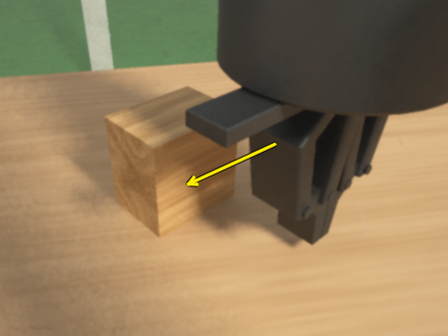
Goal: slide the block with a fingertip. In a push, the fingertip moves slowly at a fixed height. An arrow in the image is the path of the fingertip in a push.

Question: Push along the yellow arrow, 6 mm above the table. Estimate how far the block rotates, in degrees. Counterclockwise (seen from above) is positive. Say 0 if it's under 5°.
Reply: 0
